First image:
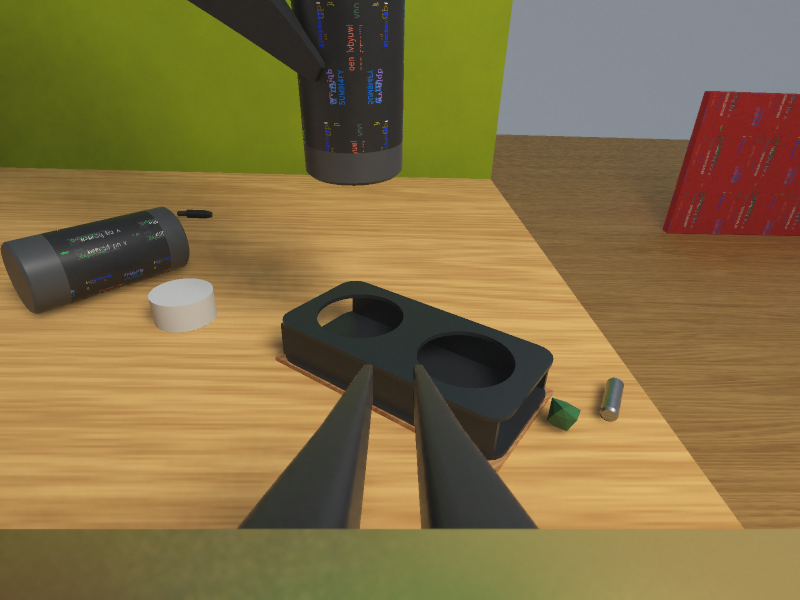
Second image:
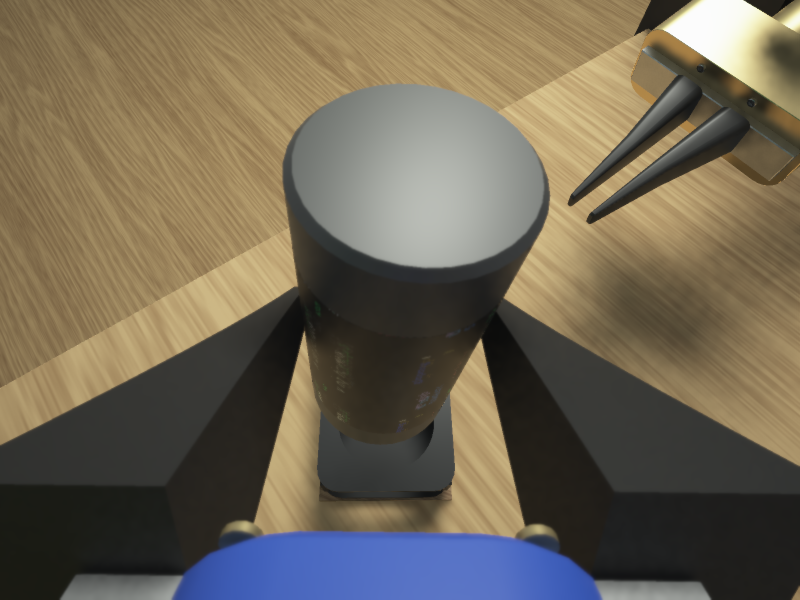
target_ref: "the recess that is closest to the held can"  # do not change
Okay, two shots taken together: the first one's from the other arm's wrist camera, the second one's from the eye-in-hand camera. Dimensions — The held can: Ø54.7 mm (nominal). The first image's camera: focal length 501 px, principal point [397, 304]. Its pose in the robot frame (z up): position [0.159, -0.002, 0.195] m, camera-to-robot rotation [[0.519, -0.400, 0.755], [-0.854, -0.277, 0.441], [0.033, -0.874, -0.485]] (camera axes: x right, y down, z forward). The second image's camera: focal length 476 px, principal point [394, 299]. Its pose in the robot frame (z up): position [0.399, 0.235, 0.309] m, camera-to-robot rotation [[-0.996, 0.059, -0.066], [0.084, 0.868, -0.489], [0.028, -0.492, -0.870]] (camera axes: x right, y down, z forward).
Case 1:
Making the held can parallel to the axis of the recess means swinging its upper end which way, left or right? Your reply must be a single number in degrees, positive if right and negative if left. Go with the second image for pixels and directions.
-4

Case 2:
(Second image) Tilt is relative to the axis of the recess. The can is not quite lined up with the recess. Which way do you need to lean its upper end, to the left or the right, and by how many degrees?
To the left, 4°

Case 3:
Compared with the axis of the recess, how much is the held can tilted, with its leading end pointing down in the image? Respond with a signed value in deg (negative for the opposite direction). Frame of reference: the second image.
1

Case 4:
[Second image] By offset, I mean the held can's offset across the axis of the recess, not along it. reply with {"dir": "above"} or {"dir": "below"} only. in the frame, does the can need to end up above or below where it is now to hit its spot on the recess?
{"dir": "above"}

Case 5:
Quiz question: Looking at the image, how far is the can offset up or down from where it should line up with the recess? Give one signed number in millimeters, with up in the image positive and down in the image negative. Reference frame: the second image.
-7.2 mm

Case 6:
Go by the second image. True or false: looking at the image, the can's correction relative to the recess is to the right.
True
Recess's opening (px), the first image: [360, 314]
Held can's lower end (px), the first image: [354, 170]
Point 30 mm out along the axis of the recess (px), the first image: [360, 272]
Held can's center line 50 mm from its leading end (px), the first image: [351, 75]
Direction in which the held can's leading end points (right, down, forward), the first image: [-0.01, 0.84, 0.54]
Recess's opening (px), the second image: [386, 420]
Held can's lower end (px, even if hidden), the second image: [380, 378]
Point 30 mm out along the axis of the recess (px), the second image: [387, 405]
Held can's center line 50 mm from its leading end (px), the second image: [390, 321]
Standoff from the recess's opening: 90.9 mm
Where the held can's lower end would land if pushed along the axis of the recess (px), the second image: [379, 433]
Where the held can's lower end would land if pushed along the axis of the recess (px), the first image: [355, 308]
